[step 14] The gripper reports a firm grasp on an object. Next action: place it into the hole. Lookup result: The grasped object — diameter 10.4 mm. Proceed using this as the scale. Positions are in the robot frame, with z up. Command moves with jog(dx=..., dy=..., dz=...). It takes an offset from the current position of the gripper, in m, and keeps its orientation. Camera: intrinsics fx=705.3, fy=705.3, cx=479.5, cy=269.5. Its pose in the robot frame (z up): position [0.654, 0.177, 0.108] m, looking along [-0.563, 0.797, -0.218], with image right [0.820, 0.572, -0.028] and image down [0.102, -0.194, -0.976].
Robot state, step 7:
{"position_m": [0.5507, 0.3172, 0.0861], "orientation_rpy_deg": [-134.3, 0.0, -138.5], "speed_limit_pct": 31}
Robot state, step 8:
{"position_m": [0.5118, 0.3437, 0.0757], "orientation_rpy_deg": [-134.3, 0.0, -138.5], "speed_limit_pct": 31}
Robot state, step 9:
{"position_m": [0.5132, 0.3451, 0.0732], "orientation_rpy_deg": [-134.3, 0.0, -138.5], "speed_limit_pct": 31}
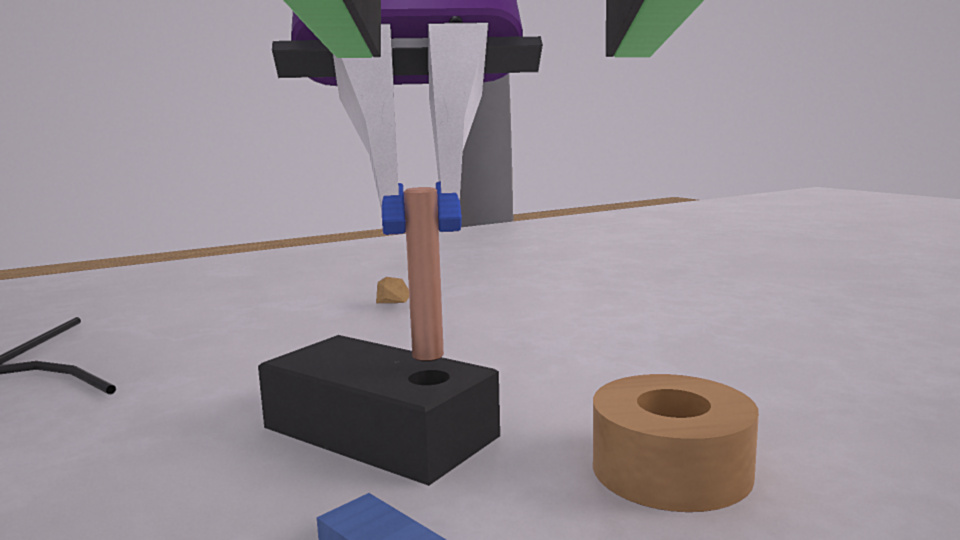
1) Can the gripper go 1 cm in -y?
jog(dx=0.0000, dy=-0.0100, dz=0.0000)

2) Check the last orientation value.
[-134.3, 0.0, -138.5]

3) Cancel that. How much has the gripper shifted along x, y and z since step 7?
[-0.0375, 0.0279, -0.0129]
